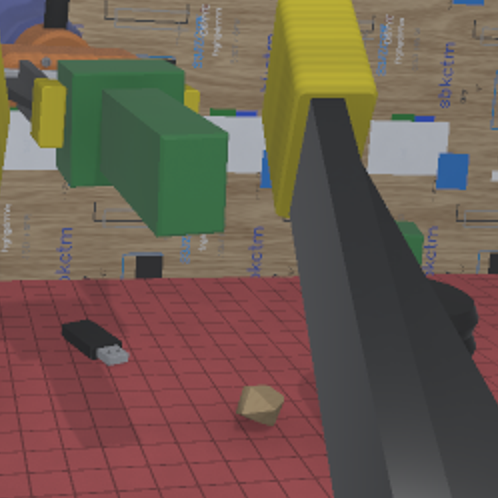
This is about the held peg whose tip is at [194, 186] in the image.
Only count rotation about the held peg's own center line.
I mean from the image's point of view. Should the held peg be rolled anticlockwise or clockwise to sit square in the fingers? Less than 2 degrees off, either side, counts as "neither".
clockwise
